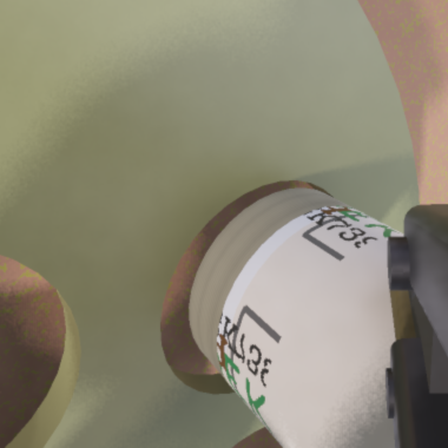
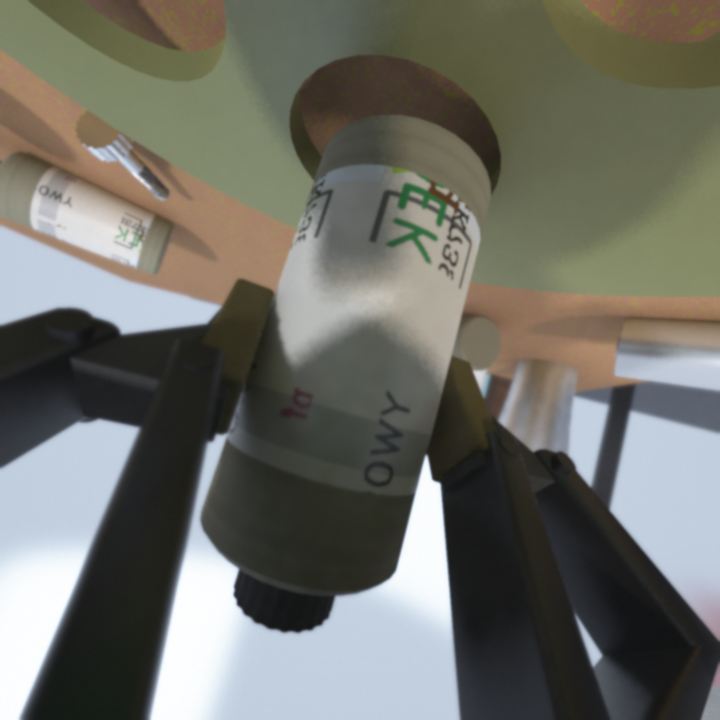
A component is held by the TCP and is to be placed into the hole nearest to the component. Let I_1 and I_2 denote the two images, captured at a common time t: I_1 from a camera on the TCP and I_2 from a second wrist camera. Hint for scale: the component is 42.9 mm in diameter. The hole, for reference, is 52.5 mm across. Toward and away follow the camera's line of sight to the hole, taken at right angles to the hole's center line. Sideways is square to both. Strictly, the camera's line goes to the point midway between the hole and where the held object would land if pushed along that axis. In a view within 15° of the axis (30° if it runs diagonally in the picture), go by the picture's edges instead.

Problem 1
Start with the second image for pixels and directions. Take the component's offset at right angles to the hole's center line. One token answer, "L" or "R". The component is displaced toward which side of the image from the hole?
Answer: R
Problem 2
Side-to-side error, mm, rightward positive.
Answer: 4.8 mm
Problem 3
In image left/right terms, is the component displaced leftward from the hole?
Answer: No
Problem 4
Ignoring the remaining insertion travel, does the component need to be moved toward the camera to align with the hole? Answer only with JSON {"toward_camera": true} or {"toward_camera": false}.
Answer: {"toward_camera": true}
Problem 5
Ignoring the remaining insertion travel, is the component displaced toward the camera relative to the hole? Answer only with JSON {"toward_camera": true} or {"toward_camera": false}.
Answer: {"toward_camera": false}
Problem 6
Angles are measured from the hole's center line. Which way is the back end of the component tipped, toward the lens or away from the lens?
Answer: Toward the lens
